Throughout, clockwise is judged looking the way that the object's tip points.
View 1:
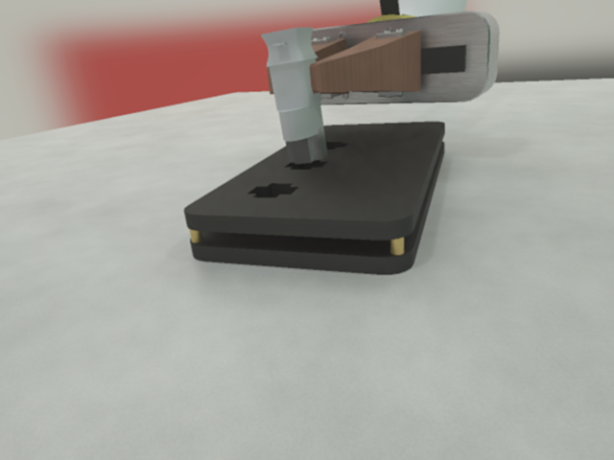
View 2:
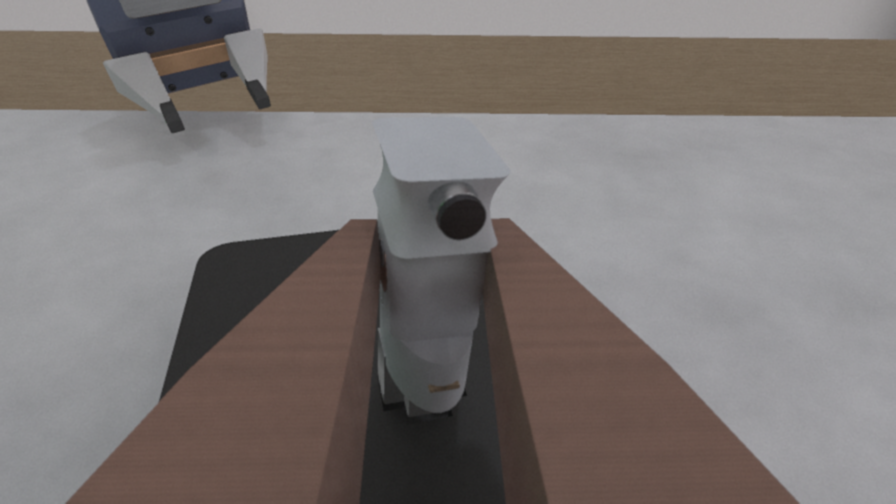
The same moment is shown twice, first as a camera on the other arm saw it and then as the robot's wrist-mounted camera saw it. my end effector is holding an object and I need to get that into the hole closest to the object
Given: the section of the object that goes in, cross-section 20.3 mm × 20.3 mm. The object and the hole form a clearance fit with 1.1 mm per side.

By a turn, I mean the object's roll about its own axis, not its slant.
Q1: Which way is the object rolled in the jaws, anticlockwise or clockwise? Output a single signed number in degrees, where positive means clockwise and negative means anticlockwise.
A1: -13
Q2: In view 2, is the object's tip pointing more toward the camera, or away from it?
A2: away
